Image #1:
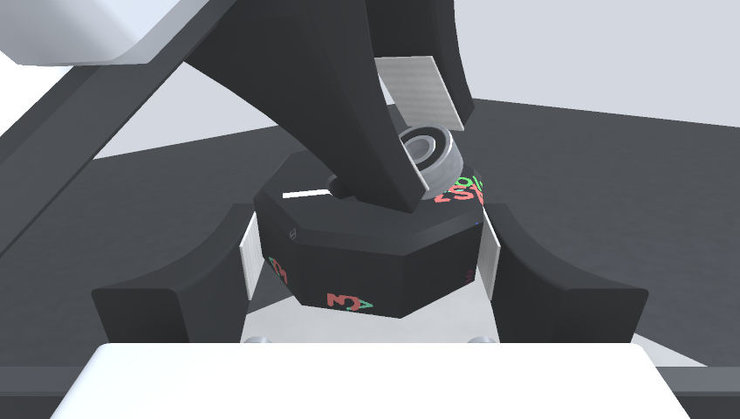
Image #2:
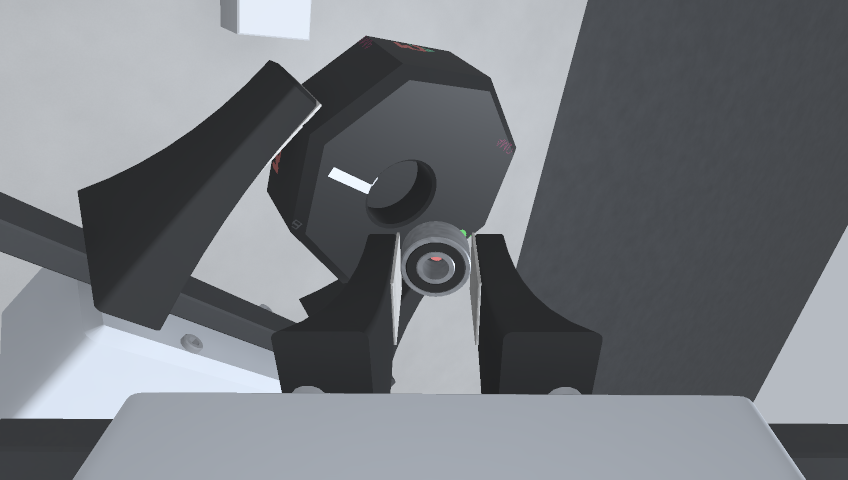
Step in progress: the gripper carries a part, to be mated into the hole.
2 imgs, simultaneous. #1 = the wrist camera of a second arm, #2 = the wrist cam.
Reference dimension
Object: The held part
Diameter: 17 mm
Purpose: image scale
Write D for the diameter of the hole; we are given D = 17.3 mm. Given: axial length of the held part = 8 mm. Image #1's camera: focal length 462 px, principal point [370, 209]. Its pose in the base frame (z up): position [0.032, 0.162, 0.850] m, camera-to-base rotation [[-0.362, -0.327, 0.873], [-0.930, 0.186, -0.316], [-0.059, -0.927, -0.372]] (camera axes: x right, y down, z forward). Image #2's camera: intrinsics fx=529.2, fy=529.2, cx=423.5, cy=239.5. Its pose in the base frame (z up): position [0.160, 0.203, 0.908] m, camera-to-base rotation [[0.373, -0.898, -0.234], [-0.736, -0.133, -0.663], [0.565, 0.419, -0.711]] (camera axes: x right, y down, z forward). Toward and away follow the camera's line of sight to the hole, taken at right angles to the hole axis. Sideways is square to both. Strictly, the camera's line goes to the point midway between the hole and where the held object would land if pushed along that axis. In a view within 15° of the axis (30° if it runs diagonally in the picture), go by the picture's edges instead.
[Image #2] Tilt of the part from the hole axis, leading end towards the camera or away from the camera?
away
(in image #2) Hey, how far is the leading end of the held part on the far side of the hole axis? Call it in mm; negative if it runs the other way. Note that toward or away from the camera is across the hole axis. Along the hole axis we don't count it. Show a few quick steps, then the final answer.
Image #2: leading end at [435, 250], hole at [402, 195]
Image #1: leading end at [429, 171], hole at [362, 184]
Let g be the gap along the axis, d the offset away from image #2's camera, and s the offset to the right in image #2
s ≈ -2.8 mm
In image #2 it looks 16.0 mm out along the axis: 0.69 g + 0.72 d + 0.01 s = 16.0
In image #1 it looks 16.2 mm across the axis (right is positive): 0.99 d + 0.11 s = 16.2
Solving: g = 5.8 mm, d = 16.7 mm
Final answer: +16.7
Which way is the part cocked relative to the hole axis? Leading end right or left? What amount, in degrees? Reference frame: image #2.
right, 19°
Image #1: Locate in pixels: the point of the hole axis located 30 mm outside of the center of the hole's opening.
[361, 65]
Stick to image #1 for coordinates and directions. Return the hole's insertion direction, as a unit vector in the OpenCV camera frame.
[-0.01, 0.85, 0.52]
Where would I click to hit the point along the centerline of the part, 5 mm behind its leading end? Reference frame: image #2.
[435, 261]
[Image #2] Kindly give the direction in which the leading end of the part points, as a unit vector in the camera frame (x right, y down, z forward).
[0.02, -0.49, 0.87]
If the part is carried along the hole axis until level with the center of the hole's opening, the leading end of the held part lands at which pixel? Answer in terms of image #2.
[424, 237]
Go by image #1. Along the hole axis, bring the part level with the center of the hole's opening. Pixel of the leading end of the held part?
[427, 192]
